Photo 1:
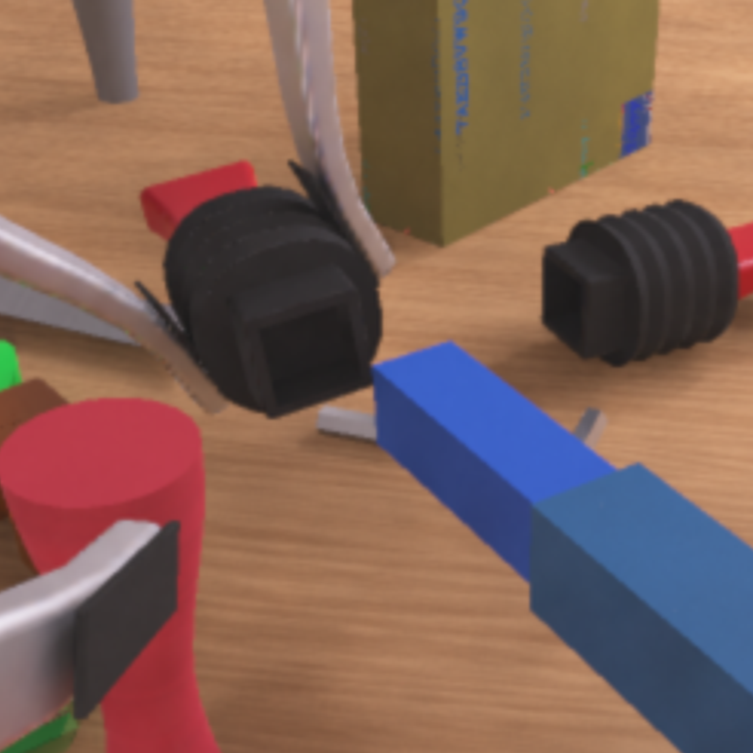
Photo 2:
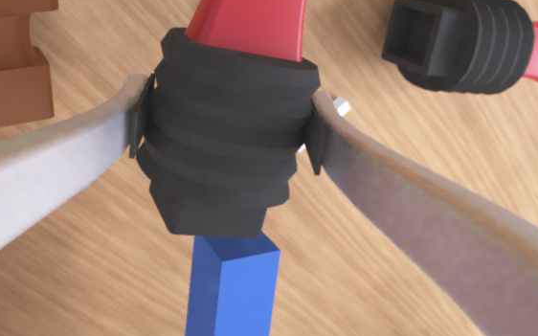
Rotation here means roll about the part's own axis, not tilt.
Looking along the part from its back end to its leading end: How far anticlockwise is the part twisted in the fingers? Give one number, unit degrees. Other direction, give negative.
20
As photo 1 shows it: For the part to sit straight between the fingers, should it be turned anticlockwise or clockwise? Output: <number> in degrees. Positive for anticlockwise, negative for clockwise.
20
